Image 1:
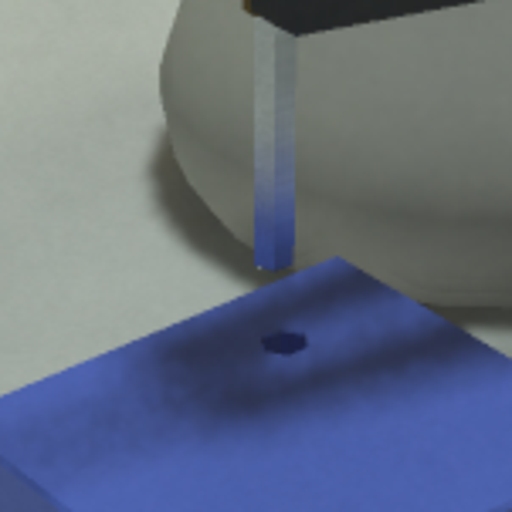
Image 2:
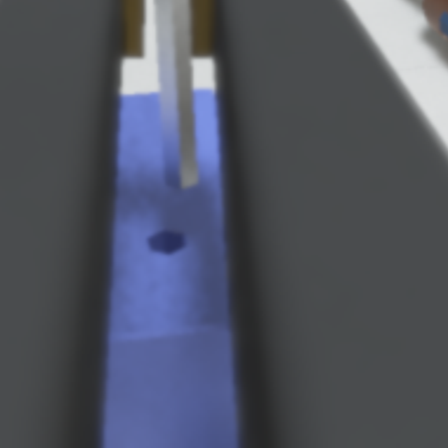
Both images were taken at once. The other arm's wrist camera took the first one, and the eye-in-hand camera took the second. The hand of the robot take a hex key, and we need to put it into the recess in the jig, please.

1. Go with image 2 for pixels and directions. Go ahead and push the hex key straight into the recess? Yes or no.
No. Tilt the hex key's back end 2 degrees right, pivoting on its leading end. Twist it 7 degrees counterclockwise, as seen from its back end. Move the hex key 2 mm left. Then push it straight in.
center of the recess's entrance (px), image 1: (285, 341)
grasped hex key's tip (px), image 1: (274, 261)
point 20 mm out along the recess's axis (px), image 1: (283, 164)
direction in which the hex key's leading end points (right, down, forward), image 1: [0.10, 0.74, 0.66]
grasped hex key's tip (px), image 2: (181, 179)
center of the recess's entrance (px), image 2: (166, 240)
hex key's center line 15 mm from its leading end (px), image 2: (175, 66)
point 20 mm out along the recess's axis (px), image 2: (164, 94)
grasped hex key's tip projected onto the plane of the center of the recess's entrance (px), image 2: (182, 240)
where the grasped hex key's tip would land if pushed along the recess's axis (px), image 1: (275, 334)
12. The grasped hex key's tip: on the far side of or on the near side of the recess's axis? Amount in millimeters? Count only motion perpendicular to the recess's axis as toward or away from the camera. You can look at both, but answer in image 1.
2 mm to the far side
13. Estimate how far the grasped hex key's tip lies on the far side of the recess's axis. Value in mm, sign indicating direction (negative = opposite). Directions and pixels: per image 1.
+2
